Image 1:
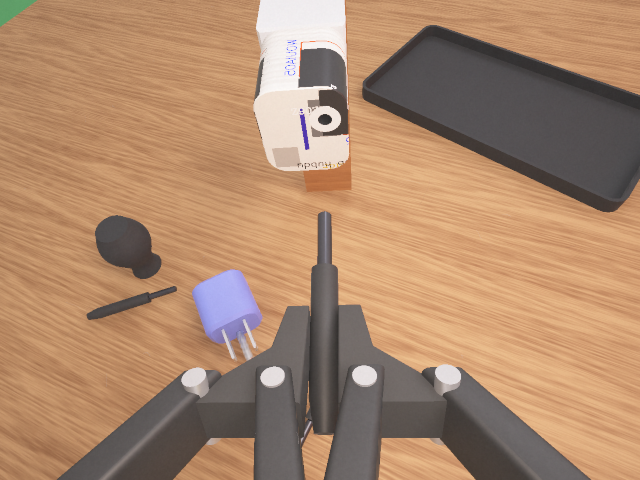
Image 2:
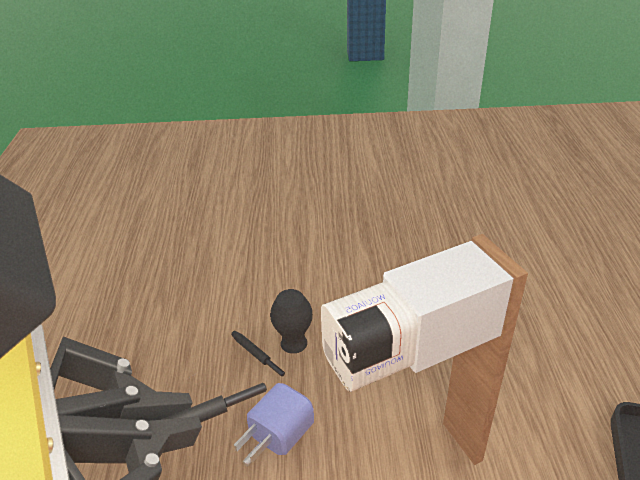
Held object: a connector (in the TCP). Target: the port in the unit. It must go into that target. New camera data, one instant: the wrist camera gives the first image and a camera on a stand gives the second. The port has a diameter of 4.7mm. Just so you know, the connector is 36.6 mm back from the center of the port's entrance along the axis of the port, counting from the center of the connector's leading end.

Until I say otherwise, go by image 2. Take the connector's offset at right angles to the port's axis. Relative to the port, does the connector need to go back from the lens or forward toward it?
Forward toward the lens, 2 mm.

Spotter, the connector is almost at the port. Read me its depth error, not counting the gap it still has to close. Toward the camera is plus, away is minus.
-2 mm

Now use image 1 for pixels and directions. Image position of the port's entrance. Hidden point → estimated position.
(324, 119)

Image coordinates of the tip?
(324, 214)

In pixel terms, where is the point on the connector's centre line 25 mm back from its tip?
(324, 294)

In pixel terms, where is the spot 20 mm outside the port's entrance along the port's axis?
(324, 164)

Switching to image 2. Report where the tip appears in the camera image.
(265, 386)

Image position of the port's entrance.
(343, 351)

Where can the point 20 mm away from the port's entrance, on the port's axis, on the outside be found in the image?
(301, 368)

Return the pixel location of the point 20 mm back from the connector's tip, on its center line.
(219, 405)

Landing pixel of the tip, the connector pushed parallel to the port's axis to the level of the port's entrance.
(343, 354)

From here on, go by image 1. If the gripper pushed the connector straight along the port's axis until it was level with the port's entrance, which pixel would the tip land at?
(324, 125)
